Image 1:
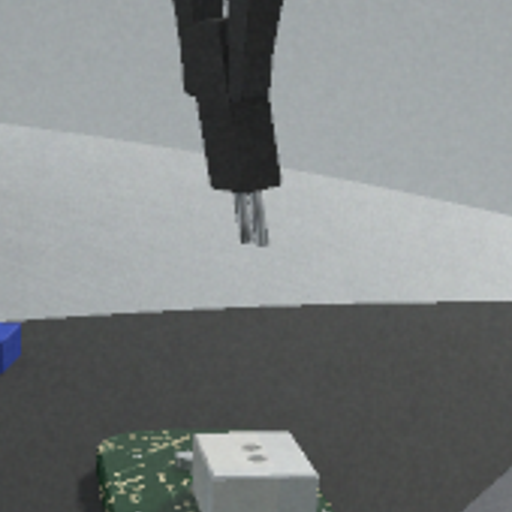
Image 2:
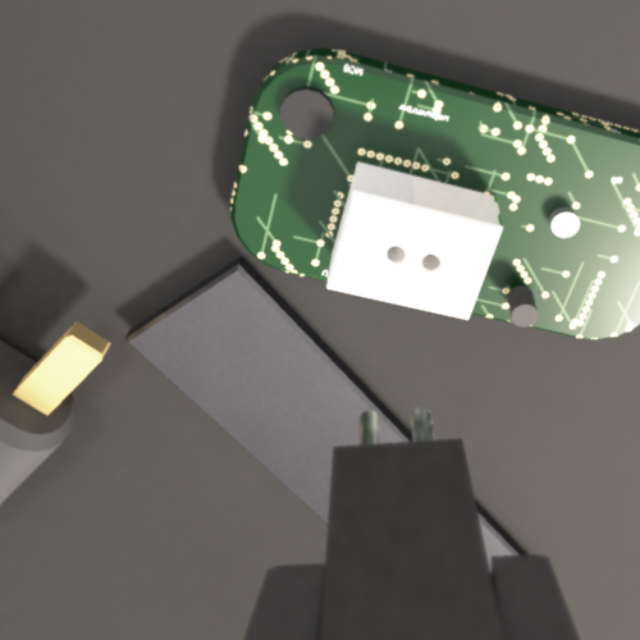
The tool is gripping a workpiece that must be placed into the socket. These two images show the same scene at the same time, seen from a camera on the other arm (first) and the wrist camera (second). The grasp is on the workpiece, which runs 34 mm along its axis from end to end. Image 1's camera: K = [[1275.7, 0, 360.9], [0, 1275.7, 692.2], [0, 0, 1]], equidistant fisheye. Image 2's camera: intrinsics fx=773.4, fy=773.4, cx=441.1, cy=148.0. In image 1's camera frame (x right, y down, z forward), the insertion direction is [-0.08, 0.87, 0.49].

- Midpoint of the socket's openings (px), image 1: (253, 452)
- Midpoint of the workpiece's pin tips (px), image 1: (254, 243)
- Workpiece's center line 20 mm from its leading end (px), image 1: (233, 110)
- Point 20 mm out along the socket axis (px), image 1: (260, 328)
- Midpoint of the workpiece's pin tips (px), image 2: (395, 418)
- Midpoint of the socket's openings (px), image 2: (413, 259)
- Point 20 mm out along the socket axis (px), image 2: (413, 351)
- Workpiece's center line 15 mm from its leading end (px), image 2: (402, 521)
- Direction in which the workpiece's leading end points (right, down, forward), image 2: [-0.10, -0.21, 0.97]
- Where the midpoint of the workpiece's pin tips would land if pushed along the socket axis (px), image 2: (399, 242)
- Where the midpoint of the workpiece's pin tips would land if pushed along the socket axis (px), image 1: (243, 458)
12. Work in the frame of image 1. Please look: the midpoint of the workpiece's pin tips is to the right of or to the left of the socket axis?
Left
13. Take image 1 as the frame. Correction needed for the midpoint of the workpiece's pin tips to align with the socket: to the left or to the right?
Right
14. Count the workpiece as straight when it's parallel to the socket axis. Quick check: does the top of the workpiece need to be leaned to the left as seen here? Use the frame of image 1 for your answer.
No.
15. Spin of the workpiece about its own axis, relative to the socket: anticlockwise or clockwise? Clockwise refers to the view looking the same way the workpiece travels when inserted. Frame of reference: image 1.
Anticlockwise
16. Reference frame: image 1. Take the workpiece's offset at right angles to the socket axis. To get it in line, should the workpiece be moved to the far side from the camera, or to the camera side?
To the far side from the camera, 3 mm.
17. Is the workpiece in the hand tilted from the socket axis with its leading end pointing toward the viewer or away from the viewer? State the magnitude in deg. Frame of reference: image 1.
2° away
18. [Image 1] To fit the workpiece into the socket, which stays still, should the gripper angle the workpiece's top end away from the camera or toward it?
Angle the top end 2 degrees away from the camera.
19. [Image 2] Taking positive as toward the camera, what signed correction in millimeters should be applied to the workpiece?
-3 mm
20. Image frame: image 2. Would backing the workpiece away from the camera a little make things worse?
No
